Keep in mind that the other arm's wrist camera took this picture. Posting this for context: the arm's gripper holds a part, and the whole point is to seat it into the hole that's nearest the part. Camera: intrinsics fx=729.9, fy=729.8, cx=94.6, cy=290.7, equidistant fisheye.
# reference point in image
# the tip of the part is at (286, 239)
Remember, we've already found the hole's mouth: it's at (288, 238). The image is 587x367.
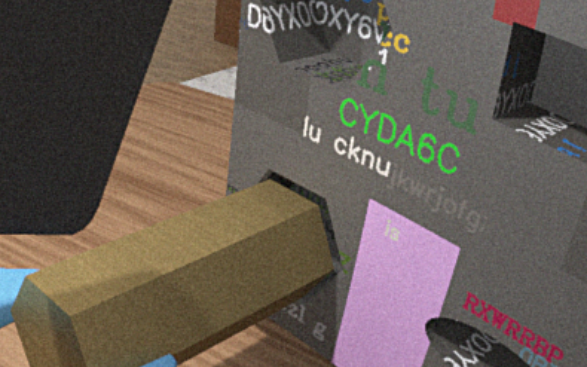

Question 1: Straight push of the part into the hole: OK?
Yes. It's lined up and straight, so guide it straight in.
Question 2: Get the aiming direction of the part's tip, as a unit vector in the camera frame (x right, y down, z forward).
[0.81, -0.35, 0.46]
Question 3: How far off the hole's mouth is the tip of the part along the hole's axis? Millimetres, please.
1.3 mm
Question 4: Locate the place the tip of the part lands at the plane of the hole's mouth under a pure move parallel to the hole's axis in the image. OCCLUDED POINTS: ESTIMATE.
(289, 238)
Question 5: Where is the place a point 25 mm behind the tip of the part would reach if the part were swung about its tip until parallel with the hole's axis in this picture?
(222, 269)
